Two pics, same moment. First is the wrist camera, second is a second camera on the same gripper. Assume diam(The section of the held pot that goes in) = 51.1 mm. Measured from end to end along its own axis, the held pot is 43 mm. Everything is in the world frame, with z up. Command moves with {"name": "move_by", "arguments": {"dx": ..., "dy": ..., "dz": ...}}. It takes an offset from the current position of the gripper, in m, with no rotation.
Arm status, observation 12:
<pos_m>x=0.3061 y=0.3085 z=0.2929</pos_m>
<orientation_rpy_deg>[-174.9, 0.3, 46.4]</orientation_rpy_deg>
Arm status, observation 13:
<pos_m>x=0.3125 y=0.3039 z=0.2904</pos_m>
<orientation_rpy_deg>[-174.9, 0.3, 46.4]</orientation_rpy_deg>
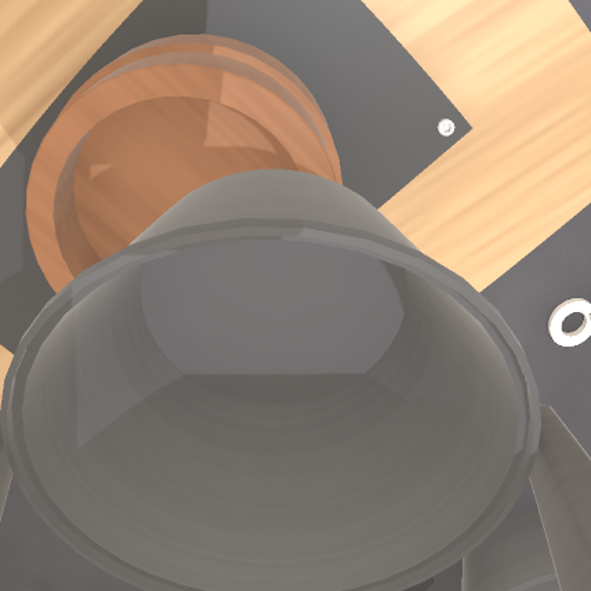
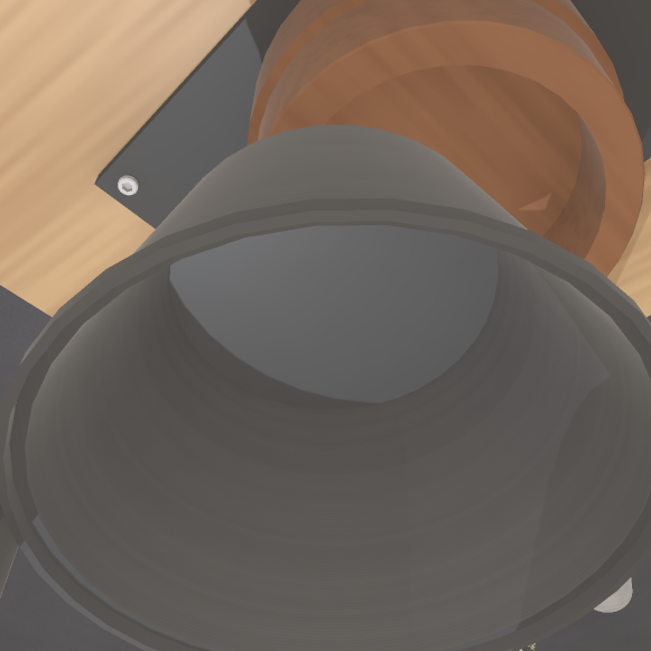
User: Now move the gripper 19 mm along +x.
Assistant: {"name": "move_by", "arguments": {"dx": 0.0190, "dy": 0.0000, "dz": 0.0000}}
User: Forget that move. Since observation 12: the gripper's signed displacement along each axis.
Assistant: x=0.0064 y=-0.0046 z=-0.0025
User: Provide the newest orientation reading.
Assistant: [-174.9, 0.3, 46.4]
